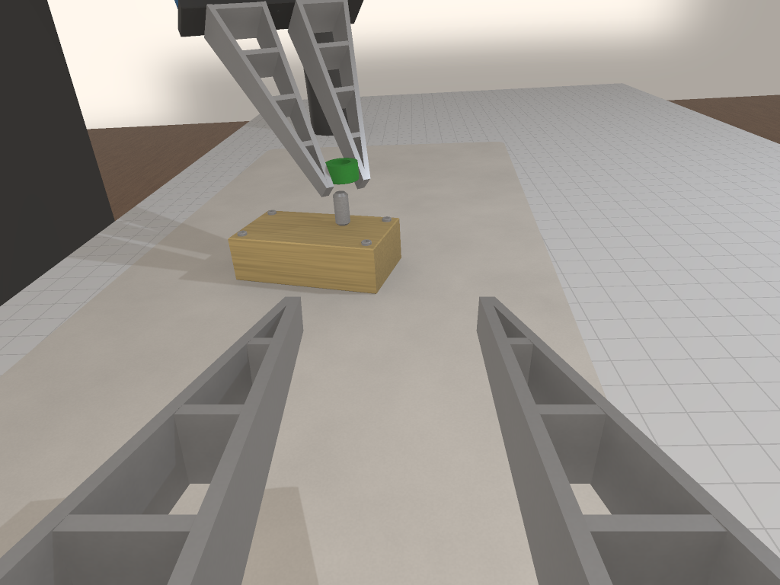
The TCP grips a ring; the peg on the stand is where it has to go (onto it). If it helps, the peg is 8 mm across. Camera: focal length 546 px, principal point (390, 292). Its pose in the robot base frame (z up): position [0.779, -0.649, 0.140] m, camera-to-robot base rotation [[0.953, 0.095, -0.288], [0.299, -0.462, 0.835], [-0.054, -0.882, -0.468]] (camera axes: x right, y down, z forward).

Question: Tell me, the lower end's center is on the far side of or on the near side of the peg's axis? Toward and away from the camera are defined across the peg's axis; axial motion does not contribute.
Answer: Near side
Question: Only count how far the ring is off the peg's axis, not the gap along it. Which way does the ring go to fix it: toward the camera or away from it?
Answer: Away from the camera, 2.9 mm.
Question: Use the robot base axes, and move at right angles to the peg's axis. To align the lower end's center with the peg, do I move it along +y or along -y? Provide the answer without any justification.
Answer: +y
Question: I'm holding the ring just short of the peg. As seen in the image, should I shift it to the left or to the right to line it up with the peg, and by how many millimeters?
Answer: To the left, 2.2 mm
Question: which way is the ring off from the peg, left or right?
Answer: right
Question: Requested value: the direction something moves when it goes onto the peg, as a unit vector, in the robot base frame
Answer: [0.00, 0.00, -1.00]
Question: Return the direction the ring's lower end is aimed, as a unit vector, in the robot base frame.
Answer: [0.01, 0.01, -1.00]
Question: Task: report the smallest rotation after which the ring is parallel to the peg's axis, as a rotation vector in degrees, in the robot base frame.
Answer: [0, 1, 0]
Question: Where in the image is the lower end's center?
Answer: (343, 179)
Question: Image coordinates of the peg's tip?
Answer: (340, 192)
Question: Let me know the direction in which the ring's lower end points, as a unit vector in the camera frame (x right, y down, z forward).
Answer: [0.07, 0.88, 0.47]
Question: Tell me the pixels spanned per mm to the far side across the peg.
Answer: 0.6
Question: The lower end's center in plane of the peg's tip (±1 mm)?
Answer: No
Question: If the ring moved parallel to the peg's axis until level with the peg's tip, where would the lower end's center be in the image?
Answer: (344, 193)
